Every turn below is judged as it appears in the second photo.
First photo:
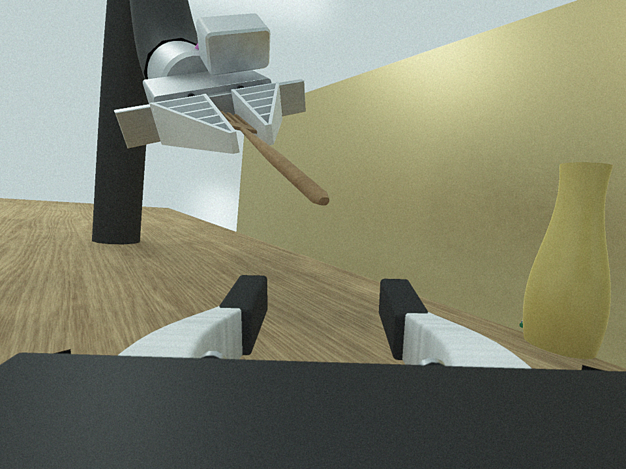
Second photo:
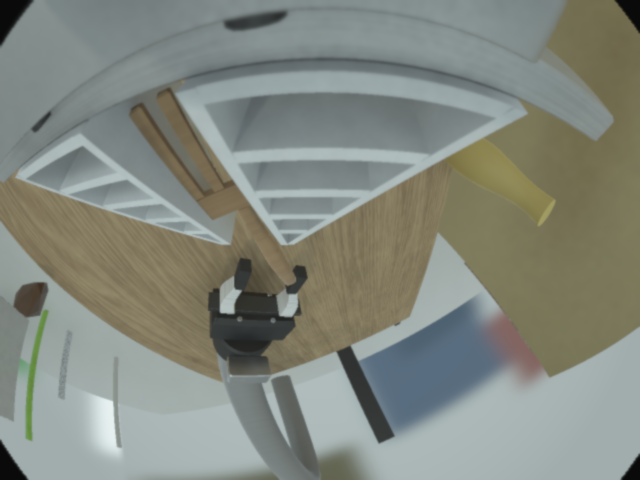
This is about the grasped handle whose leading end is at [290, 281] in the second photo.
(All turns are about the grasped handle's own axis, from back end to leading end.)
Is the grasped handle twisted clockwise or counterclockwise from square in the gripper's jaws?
Counterclockwise

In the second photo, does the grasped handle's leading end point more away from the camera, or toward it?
Away

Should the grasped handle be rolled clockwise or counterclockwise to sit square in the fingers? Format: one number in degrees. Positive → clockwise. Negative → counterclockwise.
23
